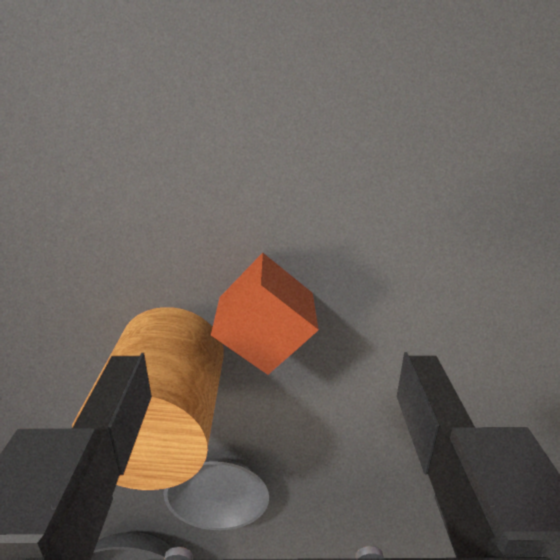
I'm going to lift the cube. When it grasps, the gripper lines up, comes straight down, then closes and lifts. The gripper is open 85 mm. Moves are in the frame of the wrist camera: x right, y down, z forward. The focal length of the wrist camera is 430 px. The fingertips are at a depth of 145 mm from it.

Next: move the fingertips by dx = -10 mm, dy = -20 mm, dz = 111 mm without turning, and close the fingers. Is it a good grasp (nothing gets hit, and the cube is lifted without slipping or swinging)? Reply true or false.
true
